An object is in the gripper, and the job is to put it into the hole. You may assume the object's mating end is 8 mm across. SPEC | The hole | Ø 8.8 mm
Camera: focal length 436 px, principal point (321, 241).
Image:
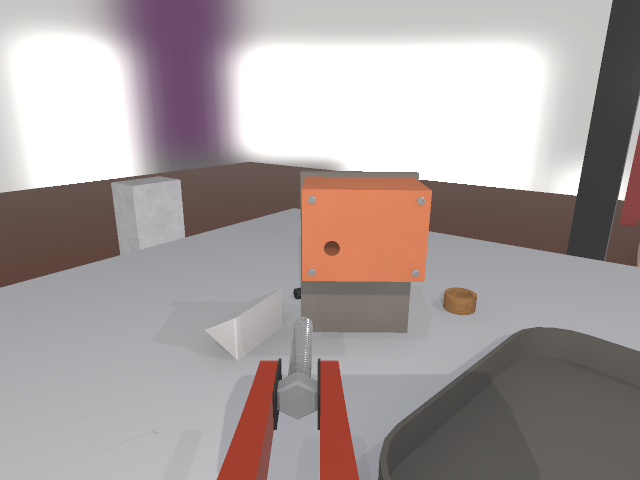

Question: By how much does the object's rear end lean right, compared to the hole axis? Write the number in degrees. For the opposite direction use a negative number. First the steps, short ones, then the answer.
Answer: Leading end at (303, 324)
50 mm back along its center line: (297, 400)
If it were straight, that would be at (297, 400)
The difference has a component of 0.0 px left
At about 3.22 px/mm, that's 0.0 / 3.22 = 0.0 mm
Its rear end leans asin(0.0 / 50) = 0° that way
Answer: 0

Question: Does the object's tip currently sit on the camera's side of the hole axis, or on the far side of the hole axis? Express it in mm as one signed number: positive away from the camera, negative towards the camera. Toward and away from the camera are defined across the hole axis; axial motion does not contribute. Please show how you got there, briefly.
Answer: Leading end at (303, 324), hole at (331, 248)
Gap along the axis ≈ 62.5 mm
Pushed straight in, it lands at (308, 271)
Its miss has a component of 23.6 px away from the camera
Scale that way ≈ 1.71 px/mm
Offset = 23.6 / 1.71 = 13.8 mm
Answer: +13.8
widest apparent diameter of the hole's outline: 16 px
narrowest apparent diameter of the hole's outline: 15 px
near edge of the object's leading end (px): (303, 316)
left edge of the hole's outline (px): (323, 248)
